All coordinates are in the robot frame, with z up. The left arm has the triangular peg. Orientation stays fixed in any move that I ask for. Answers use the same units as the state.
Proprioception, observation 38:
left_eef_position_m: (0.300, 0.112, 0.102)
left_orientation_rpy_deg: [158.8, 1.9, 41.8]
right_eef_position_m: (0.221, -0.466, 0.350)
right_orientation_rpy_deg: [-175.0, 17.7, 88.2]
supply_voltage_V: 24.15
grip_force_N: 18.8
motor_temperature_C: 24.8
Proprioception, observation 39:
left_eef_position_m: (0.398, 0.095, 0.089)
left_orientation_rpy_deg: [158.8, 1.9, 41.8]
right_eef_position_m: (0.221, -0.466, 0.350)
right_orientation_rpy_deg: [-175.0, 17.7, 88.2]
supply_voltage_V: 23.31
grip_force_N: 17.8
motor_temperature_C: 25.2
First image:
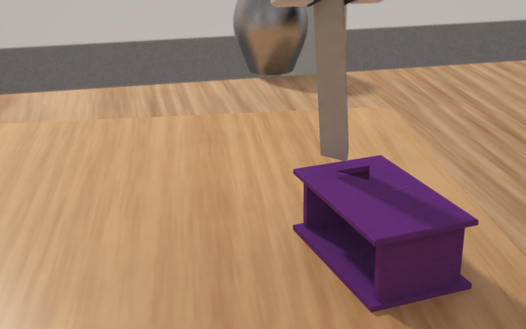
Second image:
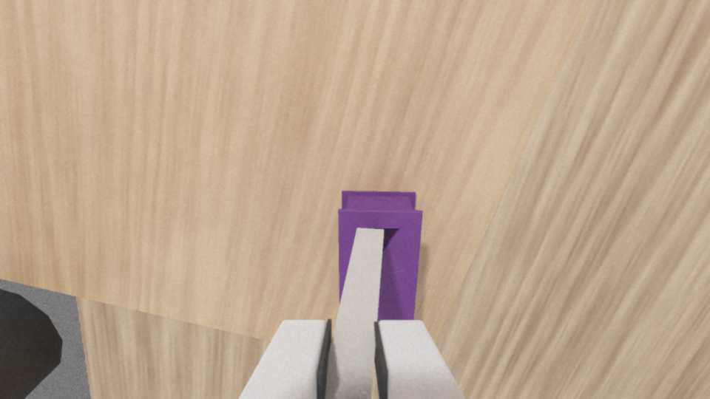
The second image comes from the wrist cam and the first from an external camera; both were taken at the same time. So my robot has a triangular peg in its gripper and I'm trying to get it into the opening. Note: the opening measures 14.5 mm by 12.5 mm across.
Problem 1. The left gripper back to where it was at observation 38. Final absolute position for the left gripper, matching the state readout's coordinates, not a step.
(0.300, 0.112, 0.102)
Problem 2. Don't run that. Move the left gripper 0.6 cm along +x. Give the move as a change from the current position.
(0.006, 0.000, 0.000)
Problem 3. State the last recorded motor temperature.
25.2 C
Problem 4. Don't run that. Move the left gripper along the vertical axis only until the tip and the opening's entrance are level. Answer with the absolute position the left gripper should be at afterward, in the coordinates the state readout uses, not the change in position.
(0.398, 0.095, 0.083)
